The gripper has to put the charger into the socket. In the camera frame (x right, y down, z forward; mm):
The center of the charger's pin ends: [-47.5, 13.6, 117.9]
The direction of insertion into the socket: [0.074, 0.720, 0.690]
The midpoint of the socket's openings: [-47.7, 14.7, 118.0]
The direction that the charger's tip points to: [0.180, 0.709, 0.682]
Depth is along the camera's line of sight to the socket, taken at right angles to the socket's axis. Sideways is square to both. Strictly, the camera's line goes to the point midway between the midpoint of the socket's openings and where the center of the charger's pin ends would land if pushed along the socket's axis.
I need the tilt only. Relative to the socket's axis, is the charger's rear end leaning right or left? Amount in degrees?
left, 5°
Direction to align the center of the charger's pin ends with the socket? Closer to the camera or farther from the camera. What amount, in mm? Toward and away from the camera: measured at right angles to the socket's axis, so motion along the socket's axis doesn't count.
closer, 0.4 mm
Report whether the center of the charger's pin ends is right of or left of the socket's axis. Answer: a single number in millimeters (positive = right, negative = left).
0.6
